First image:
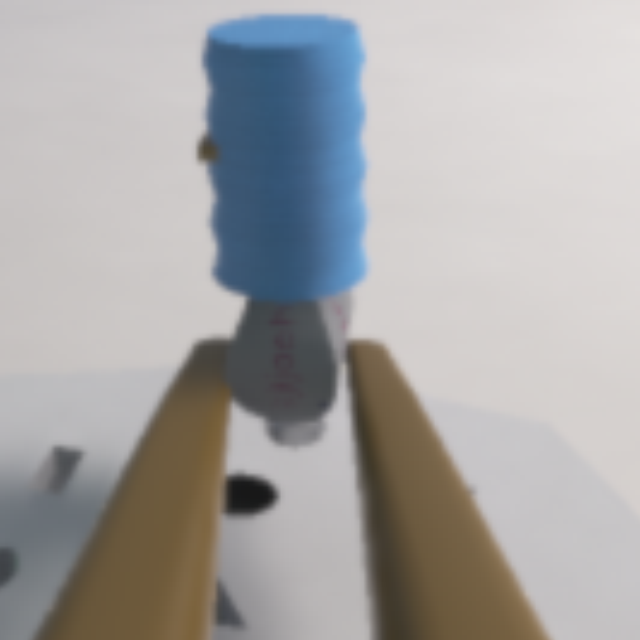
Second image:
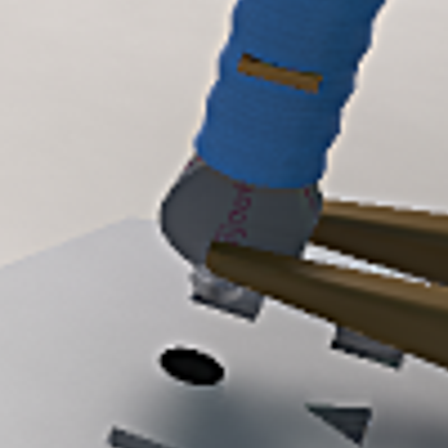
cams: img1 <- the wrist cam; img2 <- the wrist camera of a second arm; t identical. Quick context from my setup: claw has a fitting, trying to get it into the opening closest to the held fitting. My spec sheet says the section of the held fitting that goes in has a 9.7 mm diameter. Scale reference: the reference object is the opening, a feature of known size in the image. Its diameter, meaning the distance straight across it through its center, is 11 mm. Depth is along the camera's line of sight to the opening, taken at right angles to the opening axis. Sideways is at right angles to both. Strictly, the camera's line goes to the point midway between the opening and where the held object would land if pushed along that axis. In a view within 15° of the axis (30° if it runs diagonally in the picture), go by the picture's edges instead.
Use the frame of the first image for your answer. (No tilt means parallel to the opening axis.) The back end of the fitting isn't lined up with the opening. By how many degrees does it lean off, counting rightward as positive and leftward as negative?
-3°

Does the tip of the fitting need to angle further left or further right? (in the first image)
Further left

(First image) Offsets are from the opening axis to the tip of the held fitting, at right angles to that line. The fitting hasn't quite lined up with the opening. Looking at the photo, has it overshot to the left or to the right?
It has overshot to the right.

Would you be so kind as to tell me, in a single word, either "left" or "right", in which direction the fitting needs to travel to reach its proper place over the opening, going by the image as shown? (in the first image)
left

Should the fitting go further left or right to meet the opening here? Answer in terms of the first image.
left
